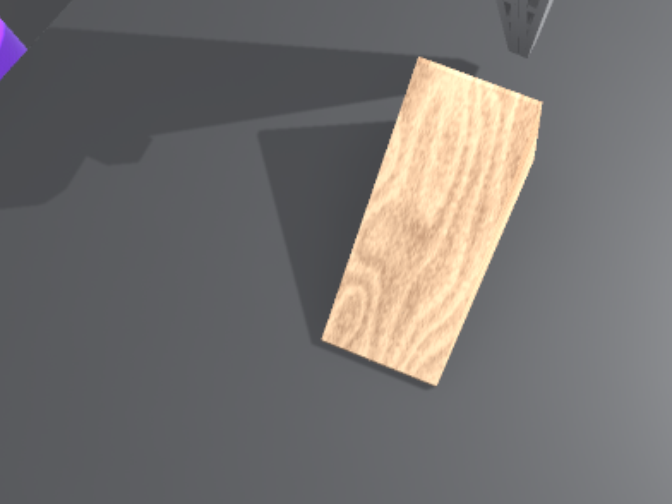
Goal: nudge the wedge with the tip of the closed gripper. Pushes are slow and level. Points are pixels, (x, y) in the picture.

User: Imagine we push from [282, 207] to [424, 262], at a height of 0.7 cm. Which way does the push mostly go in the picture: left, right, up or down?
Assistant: right

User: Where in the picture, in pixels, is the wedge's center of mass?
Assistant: [444, 199]

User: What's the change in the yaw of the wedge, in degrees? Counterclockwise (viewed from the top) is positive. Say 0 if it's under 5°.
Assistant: 31
